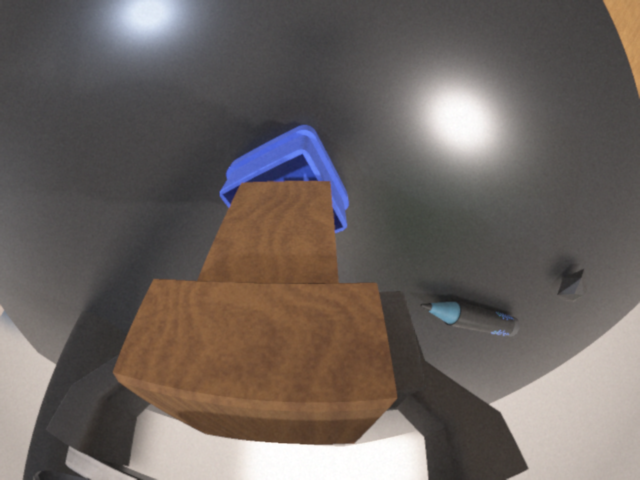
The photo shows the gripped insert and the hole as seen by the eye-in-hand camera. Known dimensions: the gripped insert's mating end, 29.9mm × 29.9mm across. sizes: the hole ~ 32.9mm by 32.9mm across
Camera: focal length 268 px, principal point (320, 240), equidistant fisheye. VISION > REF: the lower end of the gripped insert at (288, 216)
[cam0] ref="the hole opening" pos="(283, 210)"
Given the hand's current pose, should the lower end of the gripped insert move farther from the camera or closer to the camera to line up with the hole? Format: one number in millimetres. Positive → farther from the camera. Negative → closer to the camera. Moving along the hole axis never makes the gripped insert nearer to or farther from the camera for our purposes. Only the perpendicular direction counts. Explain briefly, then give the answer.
Tip at (288, 216), hole at (283, 210)
Gap along the axis ≈ 0.4 mm
Pushed straight in, it lands at (288, 215)
Its miss has a component of 4.2 px farther from the camera
Scale that way ≈ 2.25 px/mm
Offset = 4.2 / 2.25 = 1.9 mm
=> -1.9

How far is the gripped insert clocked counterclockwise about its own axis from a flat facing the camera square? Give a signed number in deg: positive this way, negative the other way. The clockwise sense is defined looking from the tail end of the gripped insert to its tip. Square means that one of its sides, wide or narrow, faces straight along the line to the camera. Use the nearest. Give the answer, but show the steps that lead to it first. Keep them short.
Across its tip, its midline runs from (251, 216) to (326, 216)
Square to the camera, that would run from (251, 210) to (325, 222)
So it's rolled about 11° counterclockwise
=> +11

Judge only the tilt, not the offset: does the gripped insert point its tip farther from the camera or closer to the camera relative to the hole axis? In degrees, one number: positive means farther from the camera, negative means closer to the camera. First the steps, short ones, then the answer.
Tip at (288, 216)
50 mm back along its center line: (271, 340)
If it were straight, that would be at (270, 341)
The difference has a component of 1.3 px closer to the camera
At about 1.92 px/mm, that's 1.3 / 1.92 = 0.7 mm
Its tail end leans asin(0.7 / 50) = 1° that way, so its tip points farther from the camera
=> +1

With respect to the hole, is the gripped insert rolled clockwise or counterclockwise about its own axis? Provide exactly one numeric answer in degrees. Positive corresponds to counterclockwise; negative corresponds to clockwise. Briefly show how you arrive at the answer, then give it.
Across its tip, its midline runs from (251, 216) to (326, 216)
Matched to the hole, that would run from (257, 229) to (322, 201)
So it's rolled about 26° clockwise
=> -26

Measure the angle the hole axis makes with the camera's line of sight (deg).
35

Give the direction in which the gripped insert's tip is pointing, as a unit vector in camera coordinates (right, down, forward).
[-0.01, -0.64, 0.77]
